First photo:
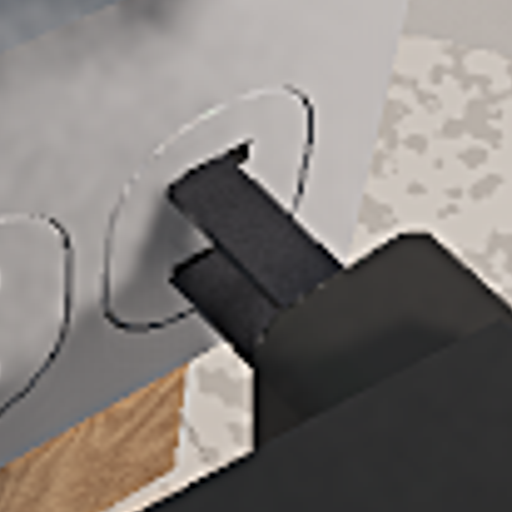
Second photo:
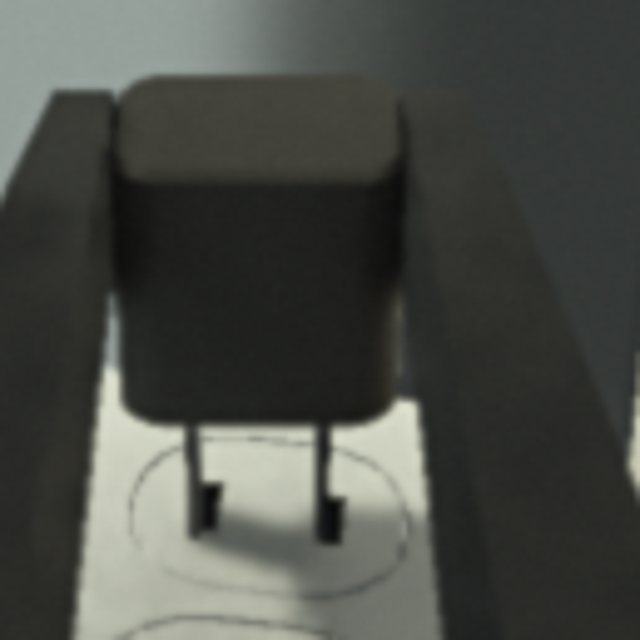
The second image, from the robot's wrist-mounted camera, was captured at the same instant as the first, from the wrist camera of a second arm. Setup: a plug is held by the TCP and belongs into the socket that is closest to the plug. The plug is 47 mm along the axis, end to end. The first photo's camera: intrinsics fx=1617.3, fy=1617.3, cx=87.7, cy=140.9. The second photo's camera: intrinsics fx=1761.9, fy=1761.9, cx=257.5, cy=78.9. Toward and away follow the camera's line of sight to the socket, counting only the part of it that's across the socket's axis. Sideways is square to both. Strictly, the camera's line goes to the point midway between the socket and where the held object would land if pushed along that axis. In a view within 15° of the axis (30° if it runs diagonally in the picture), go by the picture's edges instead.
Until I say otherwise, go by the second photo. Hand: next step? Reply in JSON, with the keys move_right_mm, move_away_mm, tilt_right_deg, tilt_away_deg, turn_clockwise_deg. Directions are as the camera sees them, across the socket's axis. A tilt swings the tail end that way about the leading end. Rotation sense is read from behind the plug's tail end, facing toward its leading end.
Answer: {"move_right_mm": 1.1, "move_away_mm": 1.8, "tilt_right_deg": 3, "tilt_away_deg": 0, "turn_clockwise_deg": 6}
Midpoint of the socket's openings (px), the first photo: (208, 214)
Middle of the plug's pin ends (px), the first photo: (196, 219)
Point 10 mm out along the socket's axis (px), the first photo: (278, 289)
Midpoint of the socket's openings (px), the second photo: (269, 512)
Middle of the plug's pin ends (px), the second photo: (257, 520)
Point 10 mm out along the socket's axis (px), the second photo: (274, 436)
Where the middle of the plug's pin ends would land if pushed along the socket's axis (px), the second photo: (257, 523)
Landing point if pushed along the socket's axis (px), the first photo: (193, 215)

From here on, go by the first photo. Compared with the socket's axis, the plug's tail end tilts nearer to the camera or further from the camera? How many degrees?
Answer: 2 degrees nearer
